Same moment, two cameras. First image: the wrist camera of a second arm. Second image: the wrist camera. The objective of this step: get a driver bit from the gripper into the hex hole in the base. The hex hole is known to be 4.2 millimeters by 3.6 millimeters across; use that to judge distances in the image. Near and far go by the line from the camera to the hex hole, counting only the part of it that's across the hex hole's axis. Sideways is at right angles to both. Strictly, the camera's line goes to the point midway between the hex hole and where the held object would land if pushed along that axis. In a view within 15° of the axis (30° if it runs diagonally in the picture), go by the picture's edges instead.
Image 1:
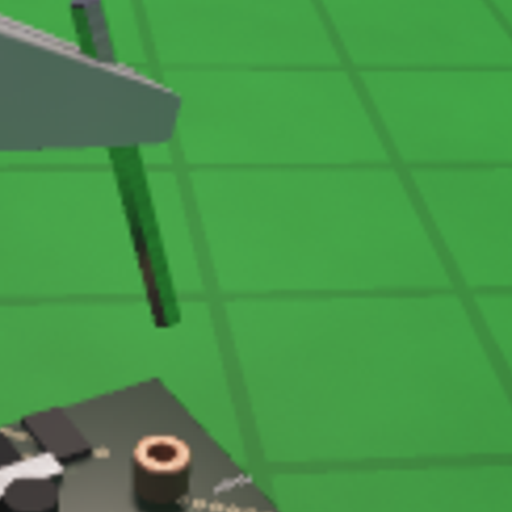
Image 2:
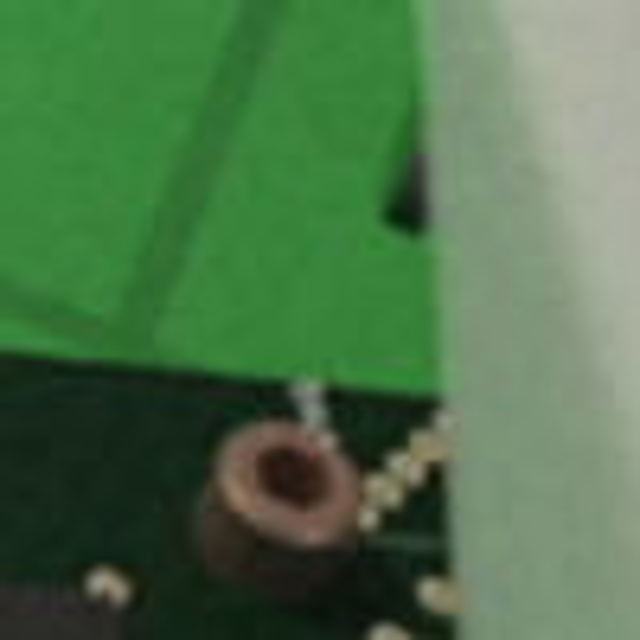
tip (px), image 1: (168, 320)
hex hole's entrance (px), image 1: (162, 452)
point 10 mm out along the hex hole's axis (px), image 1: (167, 387)
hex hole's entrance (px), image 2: (293, 476)
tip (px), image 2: (409, 208)
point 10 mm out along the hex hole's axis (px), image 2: (357, 340)
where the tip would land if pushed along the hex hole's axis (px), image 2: (284, 478)
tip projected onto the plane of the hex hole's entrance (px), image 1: (159, 450)
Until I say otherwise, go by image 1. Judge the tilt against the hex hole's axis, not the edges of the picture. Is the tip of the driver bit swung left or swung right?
It's swung right.
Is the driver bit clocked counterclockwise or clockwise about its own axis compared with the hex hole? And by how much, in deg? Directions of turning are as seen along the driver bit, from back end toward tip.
Hard to tell from this view: probably between 12 deg clockwise and 17 deg counterclockwise. I'd look again from closer, or from another side.
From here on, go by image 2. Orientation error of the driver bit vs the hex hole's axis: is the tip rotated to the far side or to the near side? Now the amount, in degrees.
Unclear from this view: somewhere between 3 deg to the near side and 29 deg to the far side. A closer look or another angle would help.
